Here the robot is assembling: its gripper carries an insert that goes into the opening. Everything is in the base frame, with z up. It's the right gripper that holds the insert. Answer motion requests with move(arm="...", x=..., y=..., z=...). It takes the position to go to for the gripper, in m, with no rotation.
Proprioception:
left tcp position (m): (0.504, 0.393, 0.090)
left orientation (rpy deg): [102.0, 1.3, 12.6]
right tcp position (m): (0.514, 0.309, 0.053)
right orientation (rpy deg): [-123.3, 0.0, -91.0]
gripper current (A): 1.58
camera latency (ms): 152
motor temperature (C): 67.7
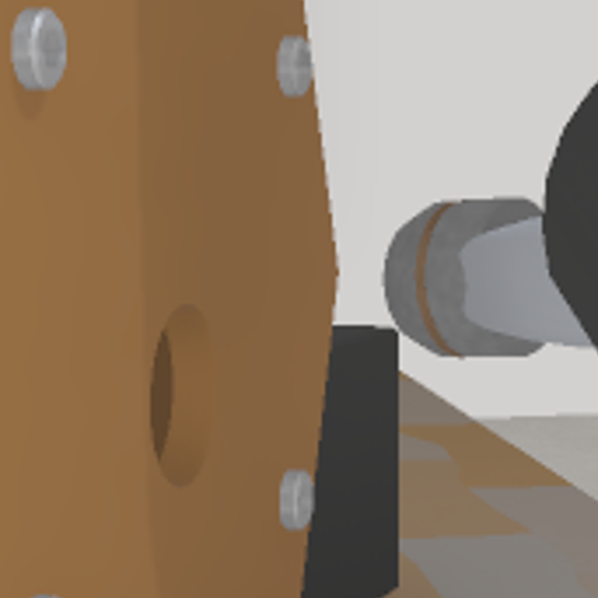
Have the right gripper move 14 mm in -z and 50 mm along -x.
move(arm="right", x=0.464, y=0.309, z=0.039)
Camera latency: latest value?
152 ms
